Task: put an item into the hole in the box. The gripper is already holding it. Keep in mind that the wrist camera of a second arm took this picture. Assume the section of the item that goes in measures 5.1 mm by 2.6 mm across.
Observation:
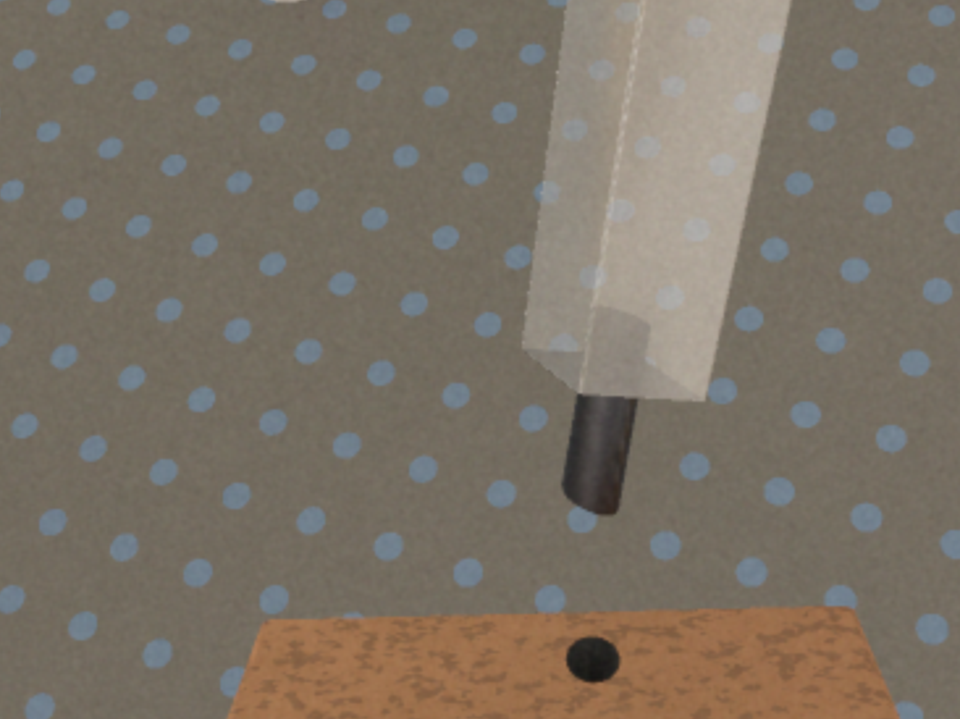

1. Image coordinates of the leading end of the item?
[589, 499]
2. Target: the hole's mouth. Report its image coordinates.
[592, 659]
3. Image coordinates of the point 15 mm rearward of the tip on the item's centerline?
[637, 222]
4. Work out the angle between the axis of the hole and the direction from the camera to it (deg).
63.4
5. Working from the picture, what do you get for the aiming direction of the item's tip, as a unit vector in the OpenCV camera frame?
[-0.16, 0.97, 0.18]
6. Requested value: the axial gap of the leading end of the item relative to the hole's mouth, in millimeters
9.2
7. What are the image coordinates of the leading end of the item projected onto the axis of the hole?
[589, 499]
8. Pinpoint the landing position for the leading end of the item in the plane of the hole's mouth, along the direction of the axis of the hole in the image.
[592, 658]
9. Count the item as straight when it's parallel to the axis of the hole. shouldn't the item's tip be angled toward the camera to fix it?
no
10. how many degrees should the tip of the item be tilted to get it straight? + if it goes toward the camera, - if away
-3.3°
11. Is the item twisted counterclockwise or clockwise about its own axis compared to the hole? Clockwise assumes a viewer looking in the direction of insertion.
counterclockwise
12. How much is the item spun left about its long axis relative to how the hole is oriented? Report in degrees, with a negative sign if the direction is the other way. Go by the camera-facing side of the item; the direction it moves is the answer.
-20.6
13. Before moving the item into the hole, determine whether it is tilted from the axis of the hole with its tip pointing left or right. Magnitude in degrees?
10.4 degrees left
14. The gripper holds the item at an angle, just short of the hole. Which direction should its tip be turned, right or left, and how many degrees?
Right, 10.4 degrees
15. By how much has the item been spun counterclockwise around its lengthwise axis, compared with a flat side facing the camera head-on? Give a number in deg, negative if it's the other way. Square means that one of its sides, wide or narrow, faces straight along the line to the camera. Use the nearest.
+25.5
